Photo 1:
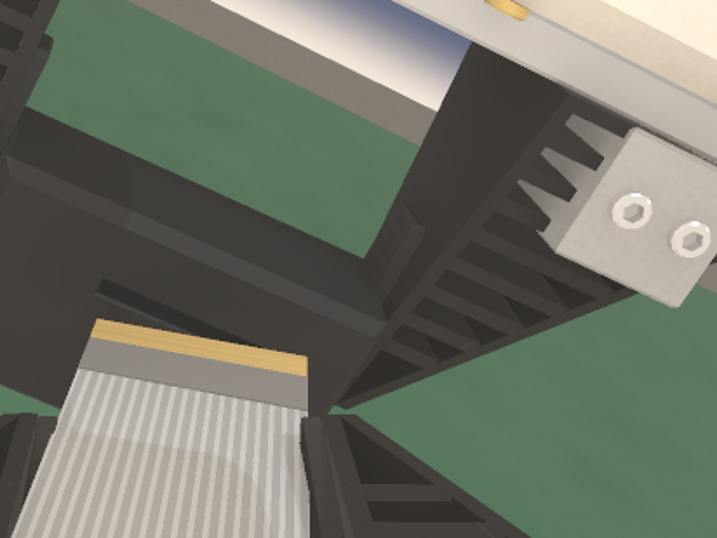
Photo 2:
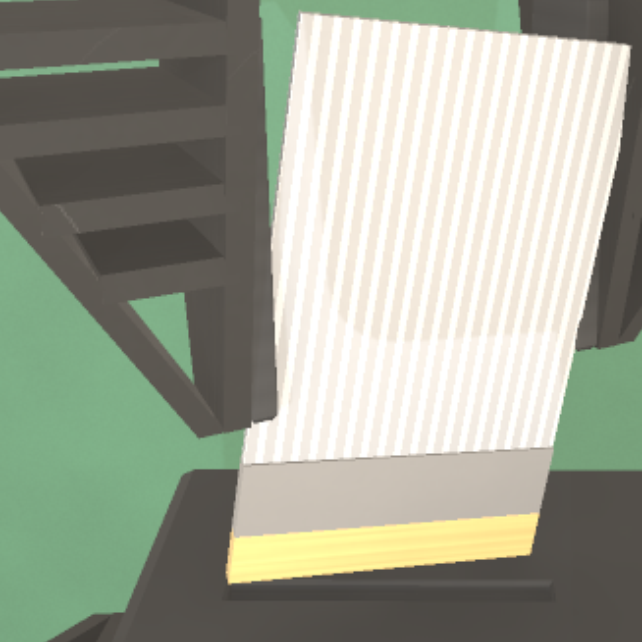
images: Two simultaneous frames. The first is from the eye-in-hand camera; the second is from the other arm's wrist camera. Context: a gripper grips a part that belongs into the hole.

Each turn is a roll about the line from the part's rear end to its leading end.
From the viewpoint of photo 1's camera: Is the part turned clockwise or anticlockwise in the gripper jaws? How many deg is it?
clockwise, 7.1°

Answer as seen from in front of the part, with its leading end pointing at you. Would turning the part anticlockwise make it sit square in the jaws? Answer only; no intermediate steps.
no

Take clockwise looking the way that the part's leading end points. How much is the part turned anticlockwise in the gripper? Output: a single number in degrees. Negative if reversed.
-7.1
